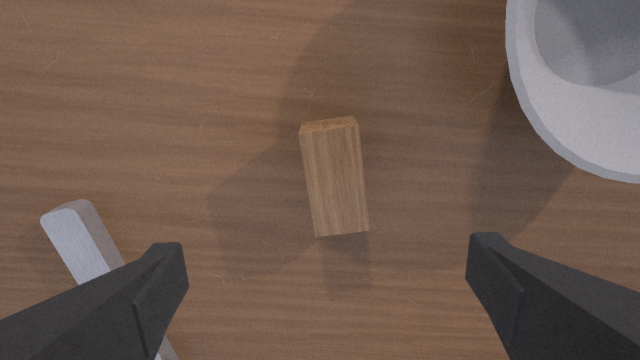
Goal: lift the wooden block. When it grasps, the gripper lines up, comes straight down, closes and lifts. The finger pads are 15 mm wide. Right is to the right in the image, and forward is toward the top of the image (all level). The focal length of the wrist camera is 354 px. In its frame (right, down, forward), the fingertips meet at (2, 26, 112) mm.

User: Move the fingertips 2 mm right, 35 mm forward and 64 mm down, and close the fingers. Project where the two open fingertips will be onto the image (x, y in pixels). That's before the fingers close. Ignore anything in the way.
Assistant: (230, 119) and (426, 112)

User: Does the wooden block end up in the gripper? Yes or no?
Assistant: Yes
